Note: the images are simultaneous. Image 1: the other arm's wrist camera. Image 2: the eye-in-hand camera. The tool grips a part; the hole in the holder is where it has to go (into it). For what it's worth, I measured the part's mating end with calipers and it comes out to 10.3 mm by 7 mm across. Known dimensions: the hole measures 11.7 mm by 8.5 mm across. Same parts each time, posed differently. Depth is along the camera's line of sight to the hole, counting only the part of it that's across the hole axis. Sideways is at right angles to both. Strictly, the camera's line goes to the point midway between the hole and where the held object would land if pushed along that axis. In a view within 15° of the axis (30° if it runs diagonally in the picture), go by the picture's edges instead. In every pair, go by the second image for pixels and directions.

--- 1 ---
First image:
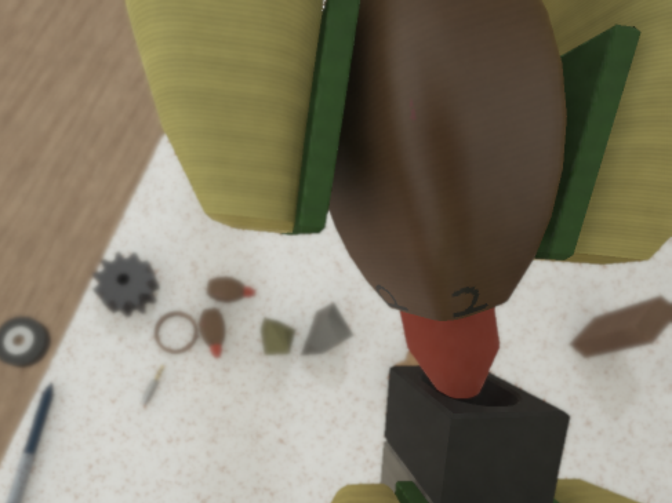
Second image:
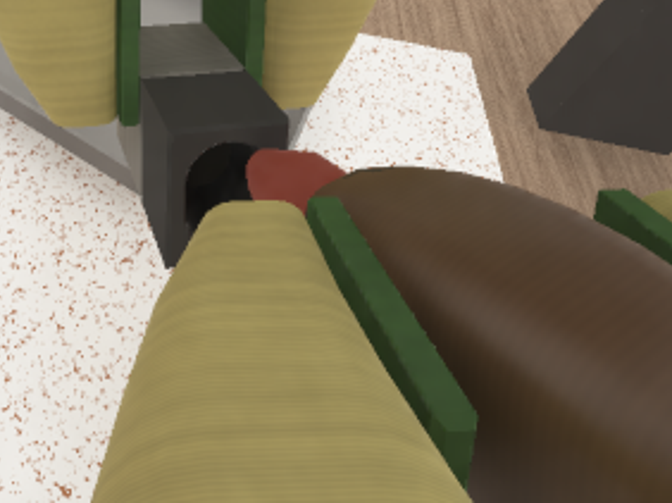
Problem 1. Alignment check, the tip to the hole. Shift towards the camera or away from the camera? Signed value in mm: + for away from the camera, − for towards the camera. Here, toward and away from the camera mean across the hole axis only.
+1.2
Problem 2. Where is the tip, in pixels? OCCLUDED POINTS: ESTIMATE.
(261, 171)

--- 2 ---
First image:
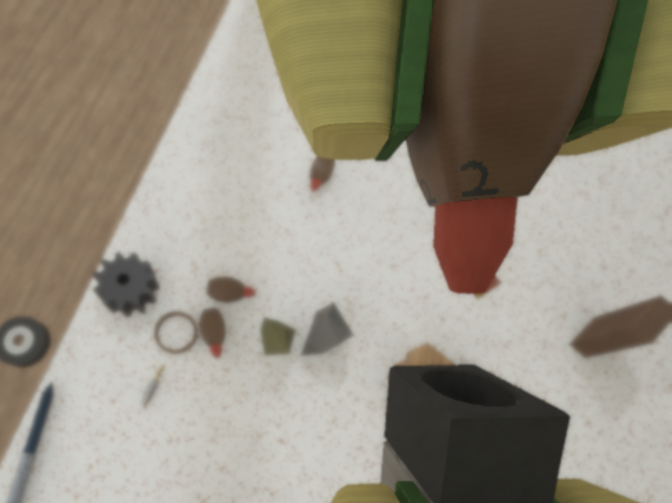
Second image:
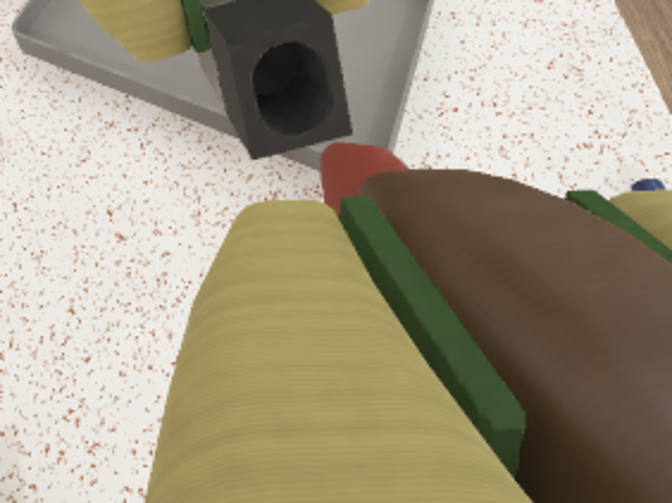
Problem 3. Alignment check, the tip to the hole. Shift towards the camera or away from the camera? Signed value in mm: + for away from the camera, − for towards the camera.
-2.1
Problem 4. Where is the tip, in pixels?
(336, 163)

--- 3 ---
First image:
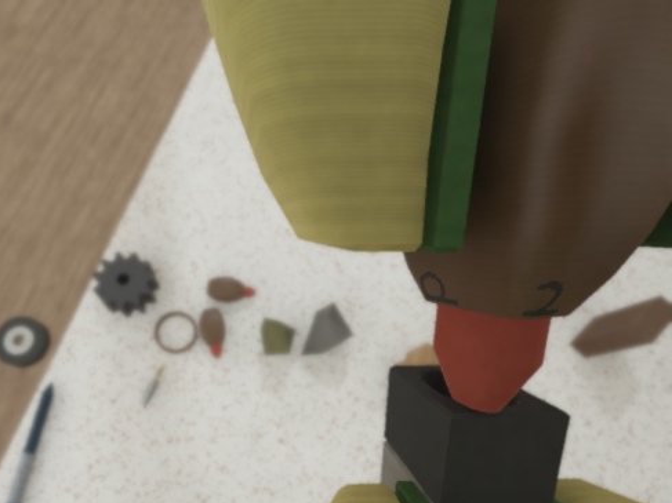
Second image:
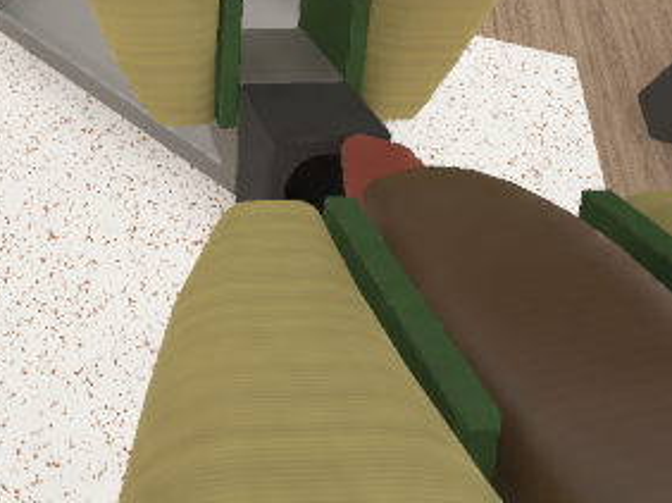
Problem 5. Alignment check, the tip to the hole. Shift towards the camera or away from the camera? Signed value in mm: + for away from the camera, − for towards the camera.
+3.7
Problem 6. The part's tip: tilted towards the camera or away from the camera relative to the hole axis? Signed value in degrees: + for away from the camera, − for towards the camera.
0
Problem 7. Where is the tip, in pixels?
(359, 155)

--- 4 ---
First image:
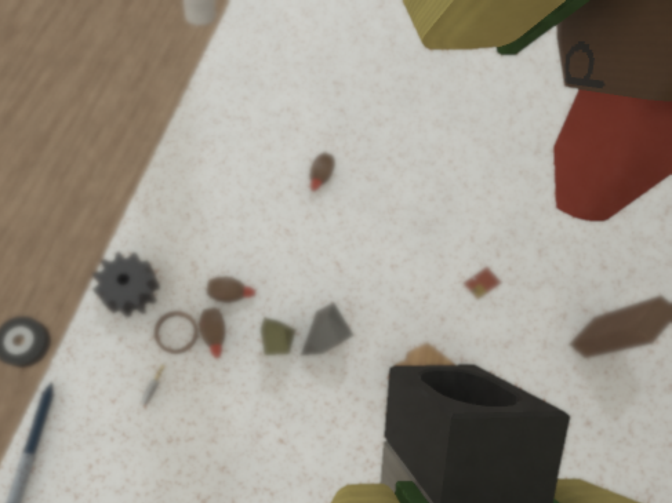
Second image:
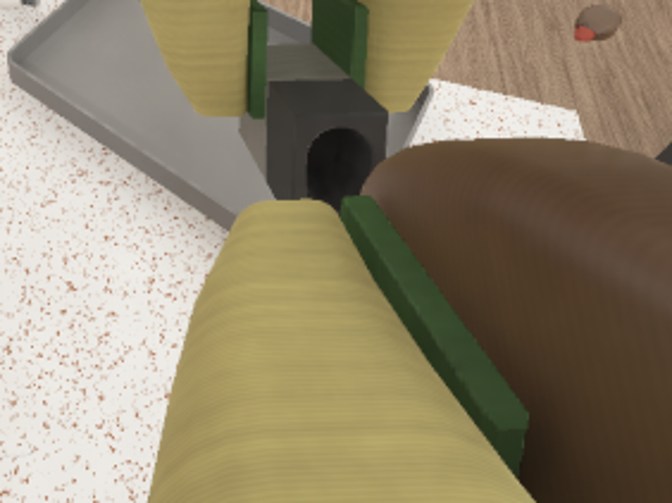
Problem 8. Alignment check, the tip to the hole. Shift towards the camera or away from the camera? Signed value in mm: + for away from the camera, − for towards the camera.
+7.0
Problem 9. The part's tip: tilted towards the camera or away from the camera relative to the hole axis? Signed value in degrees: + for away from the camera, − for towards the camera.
+20
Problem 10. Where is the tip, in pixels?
(354, 241)

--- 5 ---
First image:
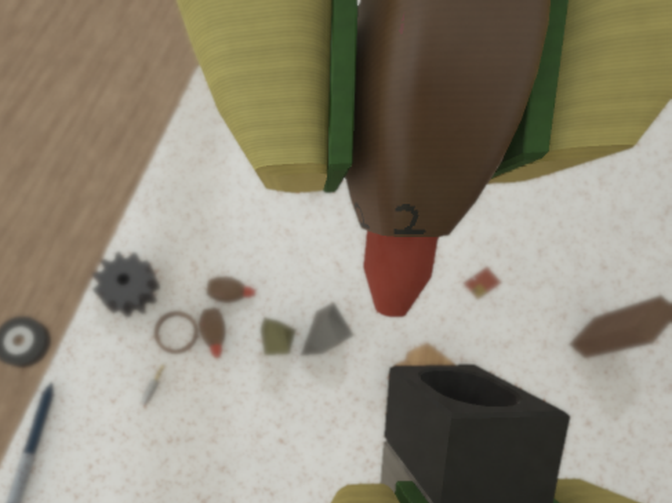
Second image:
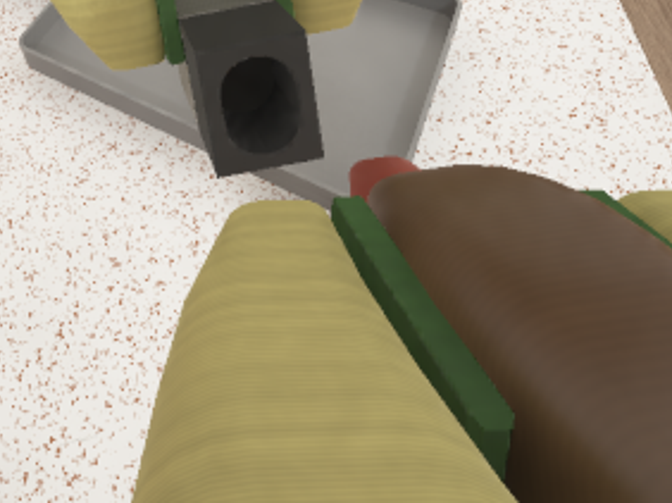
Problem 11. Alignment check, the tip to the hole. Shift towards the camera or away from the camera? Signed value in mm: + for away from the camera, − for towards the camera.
-8.3
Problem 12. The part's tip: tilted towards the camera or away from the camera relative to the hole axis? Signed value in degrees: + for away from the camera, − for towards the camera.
+6
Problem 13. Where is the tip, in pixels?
(367, 182)

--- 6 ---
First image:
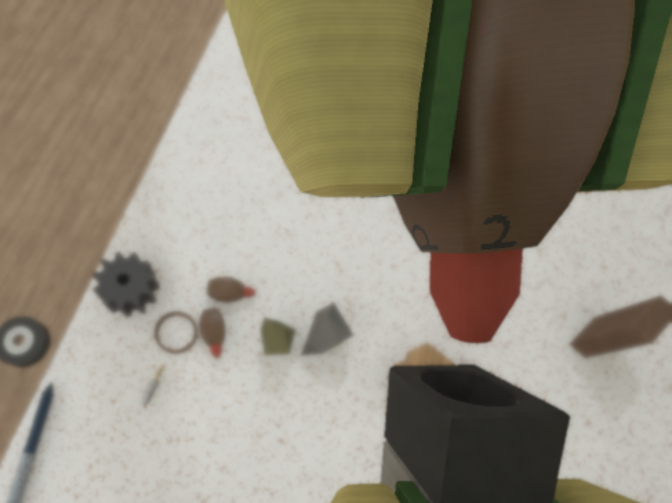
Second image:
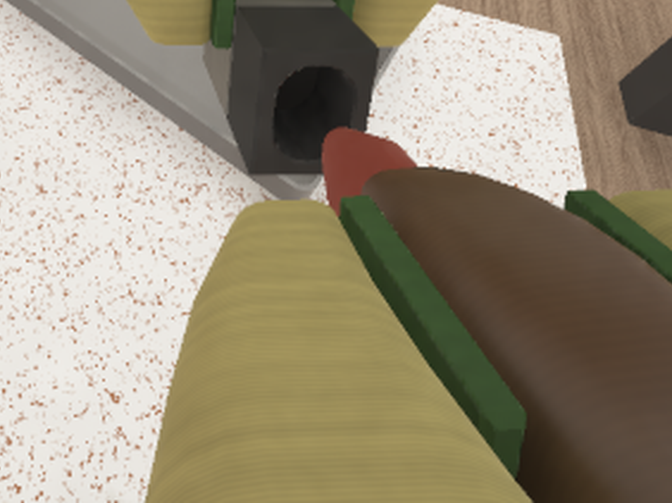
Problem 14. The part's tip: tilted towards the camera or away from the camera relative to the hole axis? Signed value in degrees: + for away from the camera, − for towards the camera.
-4
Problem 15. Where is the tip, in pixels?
(338, 148)
